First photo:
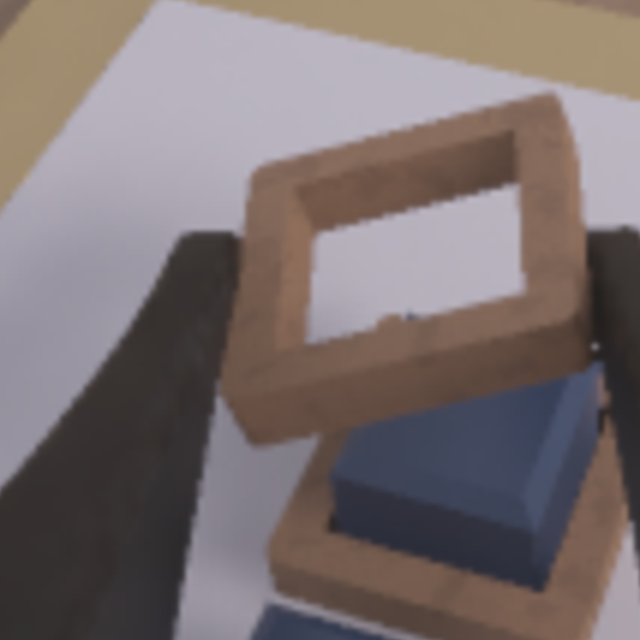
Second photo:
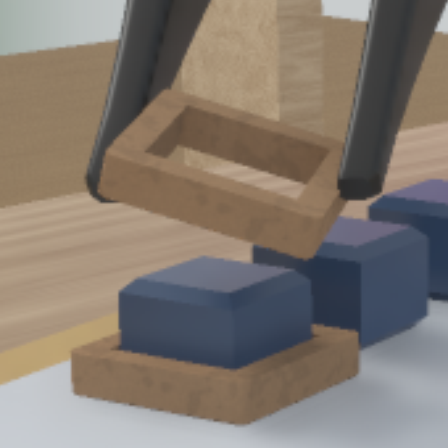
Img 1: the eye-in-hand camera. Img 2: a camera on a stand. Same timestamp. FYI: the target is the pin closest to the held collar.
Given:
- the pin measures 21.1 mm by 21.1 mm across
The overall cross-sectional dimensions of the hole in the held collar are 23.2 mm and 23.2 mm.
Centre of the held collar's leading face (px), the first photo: (423, 286)
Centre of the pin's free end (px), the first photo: (468, 404)
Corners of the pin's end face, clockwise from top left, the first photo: (418, 318), (576, 359), (522, 497), (354, 451)
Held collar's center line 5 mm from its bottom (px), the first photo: (406, 249)
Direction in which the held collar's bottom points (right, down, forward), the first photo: [0.28, 0.78, 0.56]
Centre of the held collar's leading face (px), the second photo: (230, 191)
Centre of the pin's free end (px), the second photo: (215, 273)
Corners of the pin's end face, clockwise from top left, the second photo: (136, 278), (202, 255), (293, 269), (228, 292)
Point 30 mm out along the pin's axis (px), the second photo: (210, 80)
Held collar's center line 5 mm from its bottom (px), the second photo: (237, 161)
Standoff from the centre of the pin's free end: 13.8 mm
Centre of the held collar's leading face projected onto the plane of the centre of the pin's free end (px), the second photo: (232, 281)
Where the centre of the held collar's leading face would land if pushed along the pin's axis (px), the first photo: (430, 373)

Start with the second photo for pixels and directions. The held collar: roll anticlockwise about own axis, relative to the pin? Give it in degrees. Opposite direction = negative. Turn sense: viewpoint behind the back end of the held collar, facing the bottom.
+22

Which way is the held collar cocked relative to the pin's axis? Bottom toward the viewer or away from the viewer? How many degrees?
11 degrees away

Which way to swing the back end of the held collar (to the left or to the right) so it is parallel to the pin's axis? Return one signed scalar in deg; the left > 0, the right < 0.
+13

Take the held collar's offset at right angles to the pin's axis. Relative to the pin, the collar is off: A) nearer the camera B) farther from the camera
A

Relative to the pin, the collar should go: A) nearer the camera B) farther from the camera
B

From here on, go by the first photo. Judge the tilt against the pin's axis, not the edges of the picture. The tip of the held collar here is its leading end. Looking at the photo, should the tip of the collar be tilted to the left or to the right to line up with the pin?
To the left.

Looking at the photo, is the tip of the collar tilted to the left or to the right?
To the right.
